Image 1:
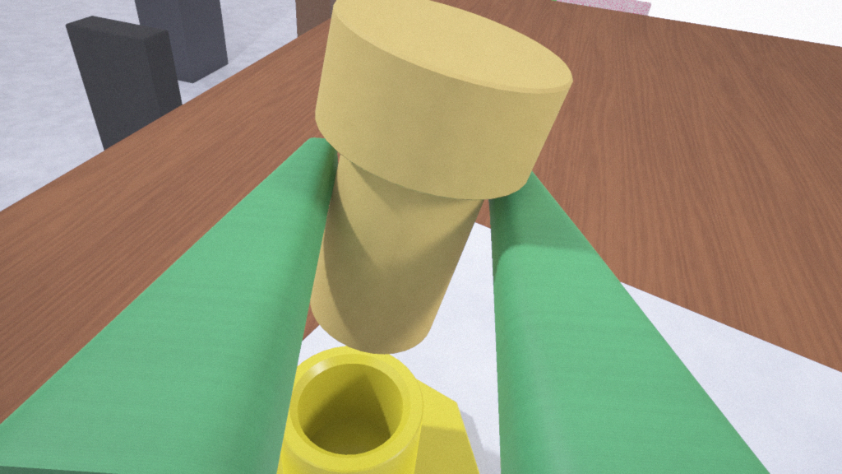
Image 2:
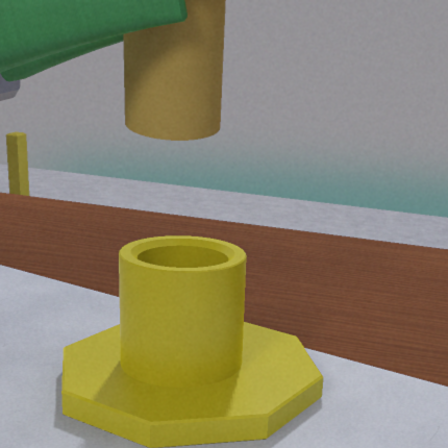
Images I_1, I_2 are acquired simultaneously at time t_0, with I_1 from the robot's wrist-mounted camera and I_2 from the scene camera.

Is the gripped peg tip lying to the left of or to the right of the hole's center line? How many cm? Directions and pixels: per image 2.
left, 0.4 cm

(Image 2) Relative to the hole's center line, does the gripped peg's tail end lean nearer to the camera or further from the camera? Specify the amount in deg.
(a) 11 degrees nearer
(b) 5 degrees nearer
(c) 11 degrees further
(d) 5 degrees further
a

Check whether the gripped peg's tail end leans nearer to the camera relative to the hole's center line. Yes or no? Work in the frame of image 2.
yes

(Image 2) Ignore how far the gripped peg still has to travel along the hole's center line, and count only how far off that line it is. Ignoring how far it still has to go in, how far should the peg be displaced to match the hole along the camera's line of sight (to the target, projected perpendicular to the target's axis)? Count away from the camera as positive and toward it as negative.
+5 mm

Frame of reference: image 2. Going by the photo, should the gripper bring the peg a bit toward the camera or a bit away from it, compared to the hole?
A bit away from the camera, 5 mm.
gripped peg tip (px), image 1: (372, 305)
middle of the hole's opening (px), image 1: (351, 401)
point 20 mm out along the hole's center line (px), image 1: (351, 354)
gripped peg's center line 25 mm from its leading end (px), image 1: (400, 217)
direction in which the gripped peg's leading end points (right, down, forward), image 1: [-0.27, 0.78, 0.57]
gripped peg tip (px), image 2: (173, 124)
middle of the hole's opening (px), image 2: (183, 252)
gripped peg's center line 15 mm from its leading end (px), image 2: (173, 74)
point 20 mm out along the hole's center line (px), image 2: (184, 191)
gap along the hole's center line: 4.1 cm
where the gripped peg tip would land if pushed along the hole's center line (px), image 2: (171, 256)
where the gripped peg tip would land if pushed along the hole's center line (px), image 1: (367, 412)
